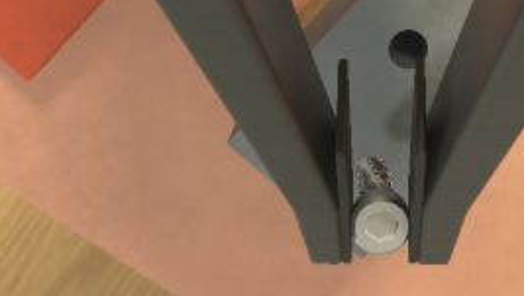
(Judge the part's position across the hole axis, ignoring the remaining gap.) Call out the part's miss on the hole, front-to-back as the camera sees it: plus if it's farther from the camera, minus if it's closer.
+27.1 mm

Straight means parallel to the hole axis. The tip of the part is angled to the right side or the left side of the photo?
It is angled to the left side.

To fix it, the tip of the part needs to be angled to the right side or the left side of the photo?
It needs to be angled to the right side.

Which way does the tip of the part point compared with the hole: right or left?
Left

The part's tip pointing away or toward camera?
away

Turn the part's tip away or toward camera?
toward

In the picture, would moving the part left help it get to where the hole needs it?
No
